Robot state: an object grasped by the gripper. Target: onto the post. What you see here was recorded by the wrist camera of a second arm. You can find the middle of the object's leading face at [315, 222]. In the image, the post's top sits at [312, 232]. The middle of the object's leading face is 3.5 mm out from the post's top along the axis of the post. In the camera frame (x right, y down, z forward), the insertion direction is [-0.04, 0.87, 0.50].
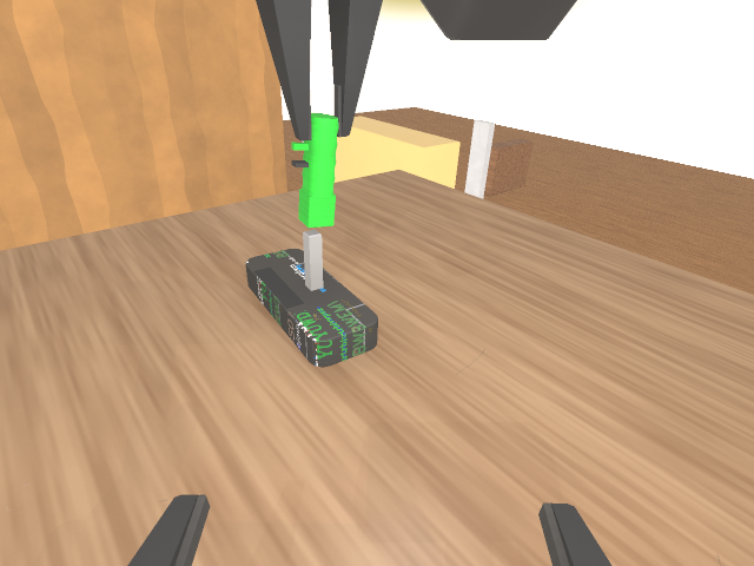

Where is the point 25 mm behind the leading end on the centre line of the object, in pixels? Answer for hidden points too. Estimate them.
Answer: [318, 178]
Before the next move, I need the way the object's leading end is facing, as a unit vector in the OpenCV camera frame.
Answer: [-0.11, 0.89, 0.45]
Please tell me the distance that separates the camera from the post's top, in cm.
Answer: 25.5 cm
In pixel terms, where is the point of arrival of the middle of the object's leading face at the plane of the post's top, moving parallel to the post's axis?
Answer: [316, 228]
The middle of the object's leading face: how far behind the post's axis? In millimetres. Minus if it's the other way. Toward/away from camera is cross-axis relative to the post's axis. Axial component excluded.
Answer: 6.4
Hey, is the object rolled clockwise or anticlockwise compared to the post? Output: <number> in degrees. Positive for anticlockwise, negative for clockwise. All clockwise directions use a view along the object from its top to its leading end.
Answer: -4
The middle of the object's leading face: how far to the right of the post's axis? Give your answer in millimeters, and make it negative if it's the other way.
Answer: 2.3
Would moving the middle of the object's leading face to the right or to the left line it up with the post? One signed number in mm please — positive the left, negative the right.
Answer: 2.3
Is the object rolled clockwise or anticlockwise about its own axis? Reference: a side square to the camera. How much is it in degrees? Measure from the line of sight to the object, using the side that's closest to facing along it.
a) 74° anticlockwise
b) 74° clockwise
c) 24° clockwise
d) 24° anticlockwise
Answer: d
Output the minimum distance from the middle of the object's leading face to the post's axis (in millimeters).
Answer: 6.7
